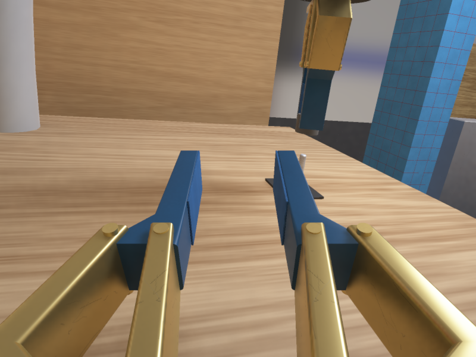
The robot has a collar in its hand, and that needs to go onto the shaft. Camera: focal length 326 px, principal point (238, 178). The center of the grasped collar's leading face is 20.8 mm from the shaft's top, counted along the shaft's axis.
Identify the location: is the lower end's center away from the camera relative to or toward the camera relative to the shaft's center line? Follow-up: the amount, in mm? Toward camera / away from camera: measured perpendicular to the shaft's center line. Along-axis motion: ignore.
Unclear from this view: somewhere between 10.0 mm toward and 8.0 mm away. I'd look again from closer, or from another side.

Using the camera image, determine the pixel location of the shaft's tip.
(303, 154)

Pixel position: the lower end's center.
(306, 132)

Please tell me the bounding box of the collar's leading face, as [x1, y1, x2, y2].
[295, 130, 317, 135]

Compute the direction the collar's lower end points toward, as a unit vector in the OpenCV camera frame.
[-0.12, 0.94, 0.32]

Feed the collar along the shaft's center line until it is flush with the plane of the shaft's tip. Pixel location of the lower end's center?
(302, 153)

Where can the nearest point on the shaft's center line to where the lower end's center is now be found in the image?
(306, 133)
